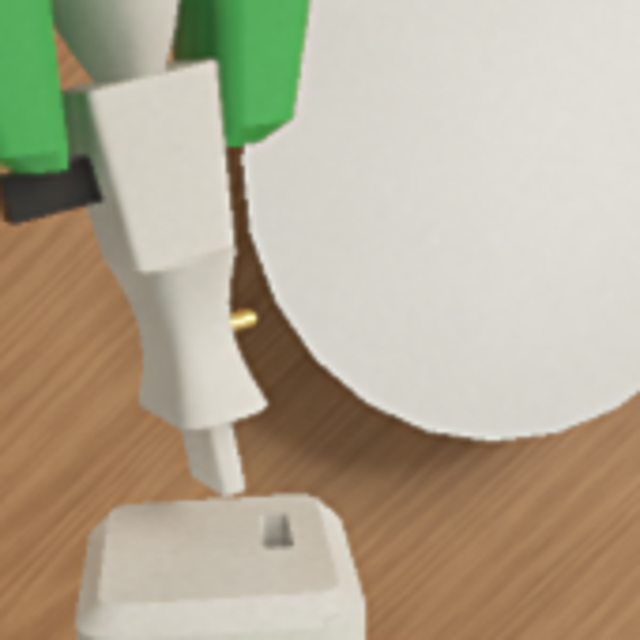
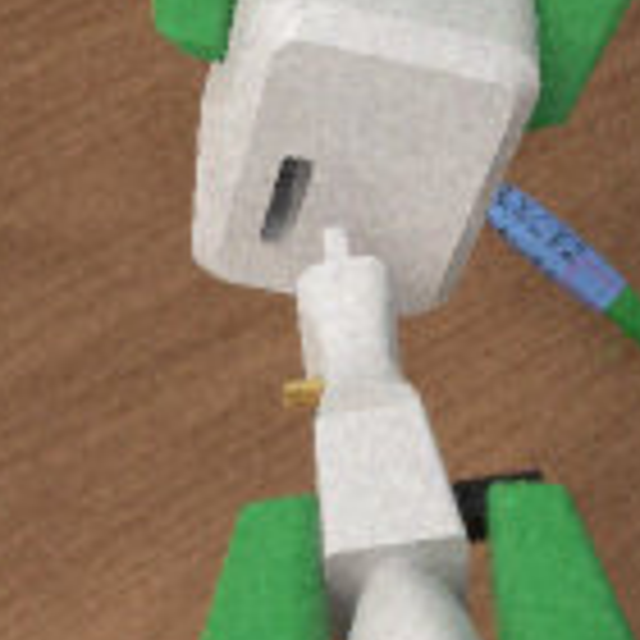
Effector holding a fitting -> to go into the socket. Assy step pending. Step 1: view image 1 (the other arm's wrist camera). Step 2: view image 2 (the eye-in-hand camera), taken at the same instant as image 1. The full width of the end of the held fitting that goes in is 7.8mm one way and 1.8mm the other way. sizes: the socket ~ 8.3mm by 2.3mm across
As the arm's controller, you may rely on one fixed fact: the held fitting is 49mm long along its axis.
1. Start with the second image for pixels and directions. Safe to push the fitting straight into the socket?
Not yet. Swing the fitting's rear end 9 deg left, pivoting on its tip. Turn it 18 deg clockwise, as seen from its rear end. Shift the fitting 4 mm left and 2 mm to the near side. Then guide it straight in.

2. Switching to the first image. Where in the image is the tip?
[217, 482]

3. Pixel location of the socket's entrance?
[275, 530]

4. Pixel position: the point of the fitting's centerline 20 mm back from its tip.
[156, 202]

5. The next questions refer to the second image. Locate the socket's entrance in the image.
[286, 201]

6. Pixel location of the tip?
[337, 264]

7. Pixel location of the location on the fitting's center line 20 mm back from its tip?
[380, 492]

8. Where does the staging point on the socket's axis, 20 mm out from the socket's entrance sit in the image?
[279, 422]

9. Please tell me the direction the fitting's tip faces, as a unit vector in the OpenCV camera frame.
[-0.16, -0.85, 0.50]

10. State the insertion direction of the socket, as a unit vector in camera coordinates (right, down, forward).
[-0.01, -0.85, 0.53]

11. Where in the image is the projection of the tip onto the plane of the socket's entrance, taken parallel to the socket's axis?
[337, 228]

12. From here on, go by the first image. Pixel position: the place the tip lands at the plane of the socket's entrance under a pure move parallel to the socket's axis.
[220, 527]

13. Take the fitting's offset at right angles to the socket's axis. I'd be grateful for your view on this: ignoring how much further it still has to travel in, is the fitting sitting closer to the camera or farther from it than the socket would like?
farther

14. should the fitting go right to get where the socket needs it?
yes

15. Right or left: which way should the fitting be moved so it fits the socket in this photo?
right
